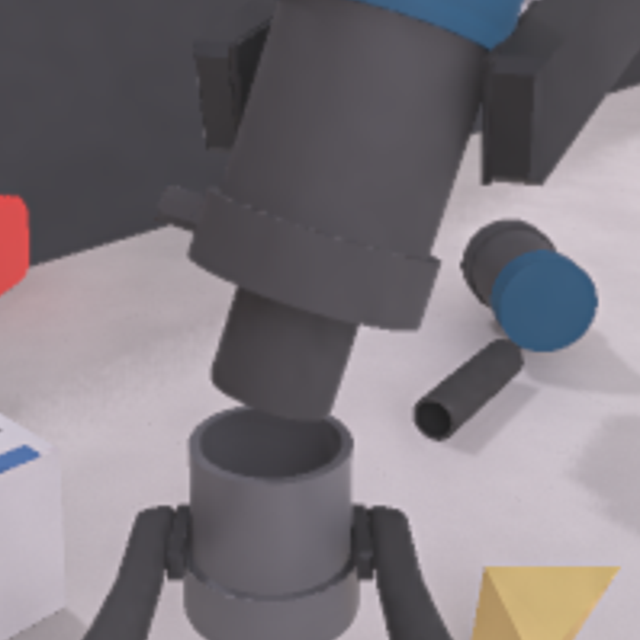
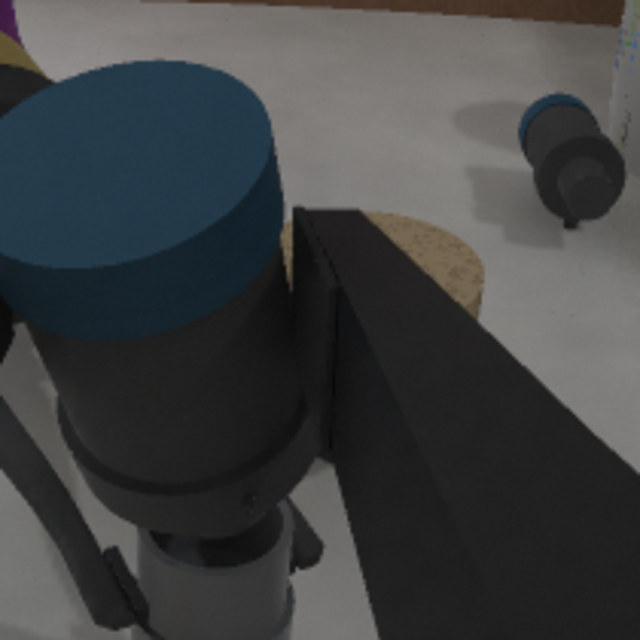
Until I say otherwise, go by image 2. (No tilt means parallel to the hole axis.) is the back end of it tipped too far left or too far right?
left

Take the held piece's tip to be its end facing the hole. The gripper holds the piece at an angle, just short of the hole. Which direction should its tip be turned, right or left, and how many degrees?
Left, 11 degrees

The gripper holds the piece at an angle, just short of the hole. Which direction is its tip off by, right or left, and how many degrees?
Right, 11 degrees

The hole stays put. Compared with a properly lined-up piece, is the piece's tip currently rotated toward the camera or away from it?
The tip is rotated 17° away from the camera.

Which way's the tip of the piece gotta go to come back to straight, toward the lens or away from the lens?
Toward

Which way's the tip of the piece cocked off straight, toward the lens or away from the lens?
Away
